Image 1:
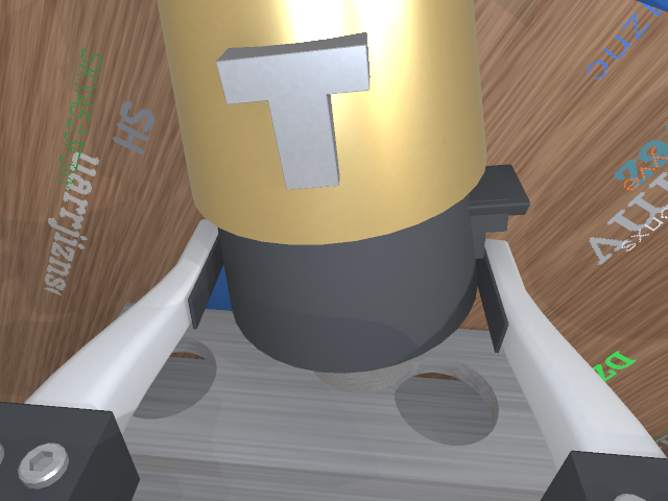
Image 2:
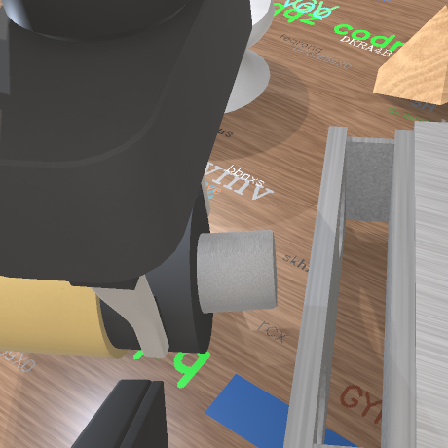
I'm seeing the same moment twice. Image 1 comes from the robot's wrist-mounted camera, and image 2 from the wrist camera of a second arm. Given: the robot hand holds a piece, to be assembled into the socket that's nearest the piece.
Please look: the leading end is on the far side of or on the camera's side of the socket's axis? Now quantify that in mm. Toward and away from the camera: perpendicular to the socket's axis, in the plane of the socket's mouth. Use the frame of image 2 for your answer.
Camera's side, 15.5 mm
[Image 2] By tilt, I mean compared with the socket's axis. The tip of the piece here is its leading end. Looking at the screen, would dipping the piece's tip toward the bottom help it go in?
Yes
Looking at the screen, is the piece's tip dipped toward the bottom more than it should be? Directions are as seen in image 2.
No
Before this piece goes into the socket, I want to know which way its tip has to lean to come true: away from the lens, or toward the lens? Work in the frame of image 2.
Toward the lens
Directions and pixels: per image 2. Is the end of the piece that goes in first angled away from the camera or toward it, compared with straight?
away
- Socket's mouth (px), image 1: (445, 397)
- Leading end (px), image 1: (361, 350)
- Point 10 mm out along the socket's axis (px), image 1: (452, 375)
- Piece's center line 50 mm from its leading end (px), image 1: (340, 190)
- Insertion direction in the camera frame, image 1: [-0.04, 0.80, 0.60]
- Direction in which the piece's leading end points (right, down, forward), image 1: [0.12, 0.80, 0.59]
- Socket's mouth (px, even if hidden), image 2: (323, 218)
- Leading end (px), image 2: (275, 268)
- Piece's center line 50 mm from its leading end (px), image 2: (139, 276)
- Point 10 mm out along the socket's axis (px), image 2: (298, 217)
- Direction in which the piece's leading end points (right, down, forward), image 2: [1.00, -0.05, 0.05]
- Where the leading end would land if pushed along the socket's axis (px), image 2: (316, 271)
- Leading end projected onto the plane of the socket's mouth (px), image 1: (357, 386)
